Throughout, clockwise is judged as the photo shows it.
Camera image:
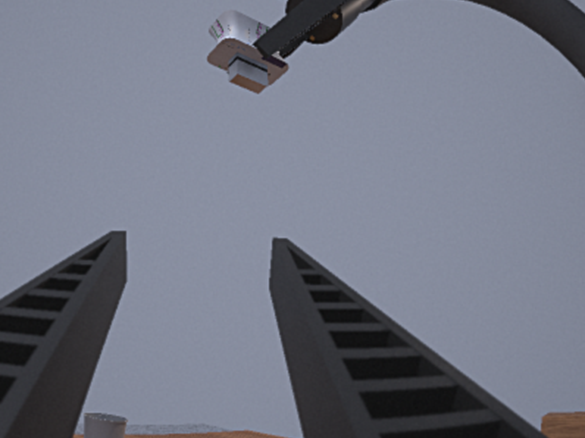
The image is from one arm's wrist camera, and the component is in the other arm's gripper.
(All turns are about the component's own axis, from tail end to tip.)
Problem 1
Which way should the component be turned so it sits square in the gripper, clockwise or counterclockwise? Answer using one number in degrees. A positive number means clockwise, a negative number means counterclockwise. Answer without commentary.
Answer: -2

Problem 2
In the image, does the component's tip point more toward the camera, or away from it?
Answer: toward
